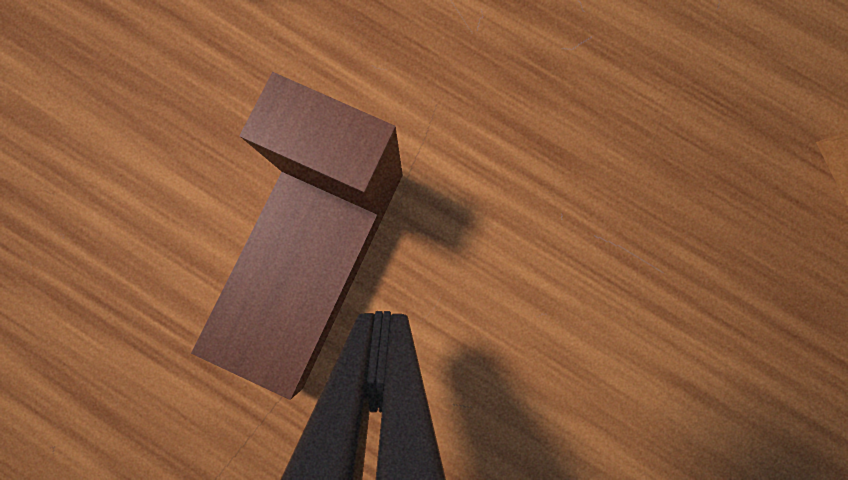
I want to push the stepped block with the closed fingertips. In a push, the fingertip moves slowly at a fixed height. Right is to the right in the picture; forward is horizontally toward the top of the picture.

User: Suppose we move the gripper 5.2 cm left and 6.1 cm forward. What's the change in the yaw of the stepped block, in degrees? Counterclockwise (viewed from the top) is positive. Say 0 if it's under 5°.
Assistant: 0

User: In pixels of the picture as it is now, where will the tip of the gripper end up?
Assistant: [214, 122]

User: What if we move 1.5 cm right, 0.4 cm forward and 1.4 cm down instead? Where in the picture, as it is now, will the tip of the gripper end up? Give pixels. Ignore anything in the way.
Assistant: [435, 310]

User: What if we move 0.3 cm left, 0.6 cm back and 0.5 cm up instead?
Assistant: [372, 351]
